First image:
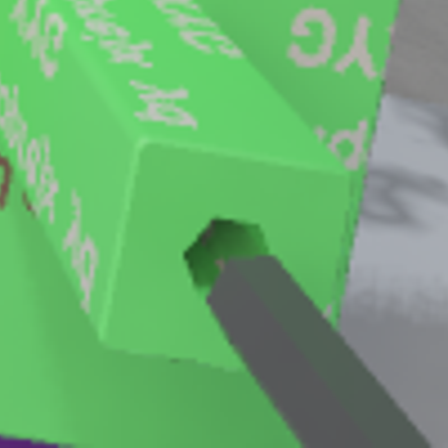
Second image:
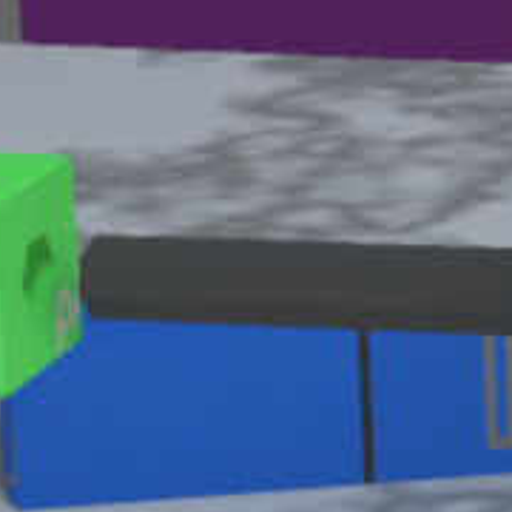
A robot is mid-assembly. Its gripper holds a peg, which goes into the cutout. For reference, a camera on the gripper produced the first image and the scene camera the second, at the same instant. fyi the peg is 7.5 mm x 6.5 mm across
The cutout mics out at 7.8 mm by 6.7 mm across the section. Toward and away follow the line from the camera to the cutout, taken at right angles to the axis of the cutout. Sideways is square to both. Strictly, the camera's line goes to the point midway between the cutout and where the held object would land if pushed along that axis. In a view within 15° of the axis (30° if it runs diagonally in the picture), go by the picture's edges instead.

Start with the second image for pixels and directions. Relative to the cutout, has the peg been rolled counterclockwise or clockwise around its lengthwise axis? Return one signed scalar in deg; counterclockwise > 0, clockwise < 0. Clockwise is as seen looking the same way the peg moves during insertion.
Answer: 10
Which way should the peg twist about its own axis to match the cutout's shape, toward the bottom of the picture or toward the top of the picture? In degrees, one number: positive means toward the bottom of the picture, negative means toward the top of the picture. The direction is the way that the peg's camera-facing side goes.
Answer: -10
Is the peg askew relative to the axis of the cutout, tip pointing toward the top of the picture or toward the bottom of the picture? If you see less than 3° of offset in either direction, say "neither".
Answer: neither
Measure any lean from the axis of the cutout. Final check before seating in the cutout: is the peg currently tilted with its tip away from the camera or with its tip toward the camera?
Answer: It is tilted with its tip 3° toward the camera.
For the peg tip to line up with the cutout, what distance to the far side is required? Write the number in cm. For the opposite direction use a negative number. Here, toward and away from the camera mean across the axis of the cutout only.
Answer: 0.07
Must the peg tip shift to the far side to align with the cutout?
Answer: yes
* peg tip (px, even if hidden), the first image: (248, 294)
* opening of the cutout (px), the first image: (229, 261)
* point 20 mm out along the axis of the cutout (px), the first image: (346, 432)
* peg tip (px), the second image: (89, 276)
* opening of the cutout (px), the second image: (38, 275)
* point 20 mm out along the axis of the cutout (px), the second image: (252, 286)
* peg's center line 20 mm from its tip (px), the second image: (310, 284)
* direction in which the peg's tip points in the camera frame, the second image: [-0.94, -0.04, 0.34]
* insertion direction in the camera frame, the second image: [-0.92, -0.06, 0.39]
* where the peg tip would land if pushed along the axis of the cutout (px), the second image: (35, 274)
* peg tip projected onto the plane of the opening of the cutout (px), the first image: (222, 256)
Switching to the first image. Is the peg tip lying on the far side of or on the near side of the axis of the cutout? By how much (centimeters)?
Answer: near side, 0.06 cm
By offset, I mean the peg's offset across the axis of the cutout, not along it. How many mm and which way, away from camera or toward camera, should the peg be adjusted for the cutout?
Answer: 0.6 mm away from the camera.
